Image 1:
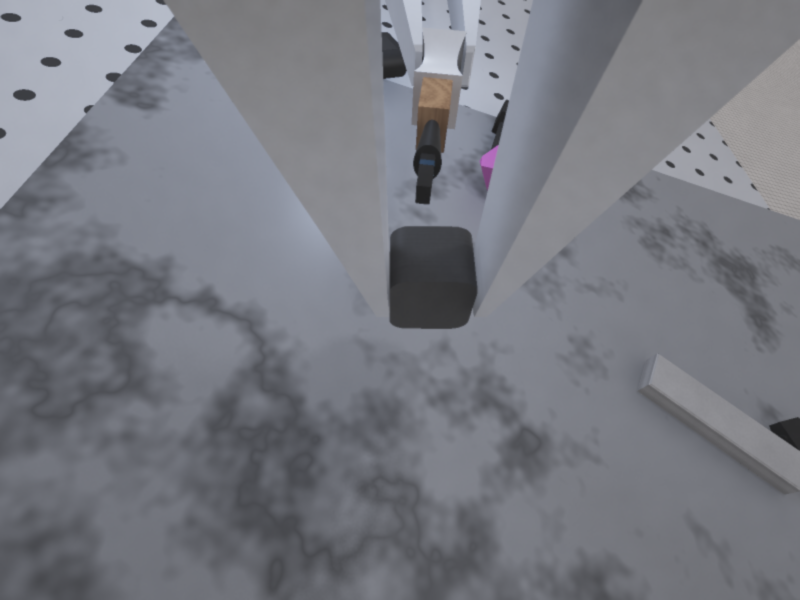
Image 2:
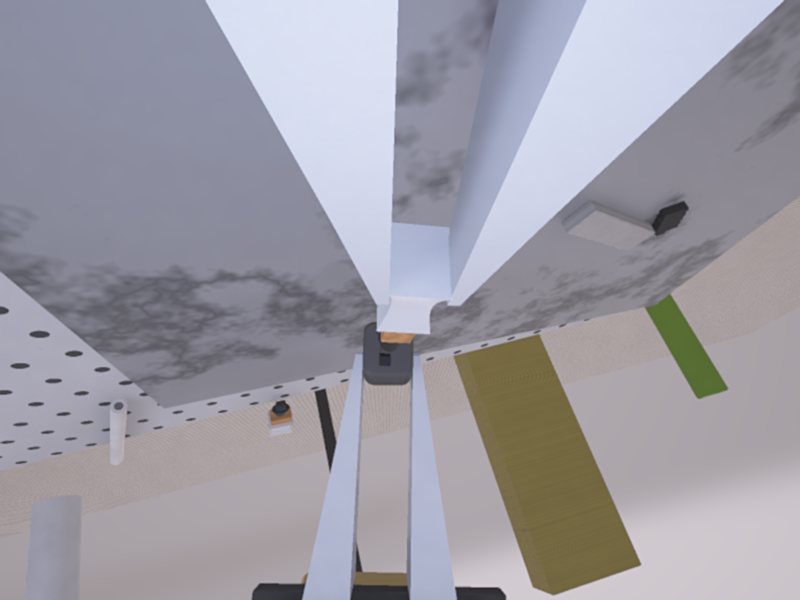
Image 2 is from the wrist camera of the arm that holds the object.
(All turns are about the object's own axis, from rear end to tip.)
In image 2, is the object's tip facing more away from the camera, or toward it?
Away
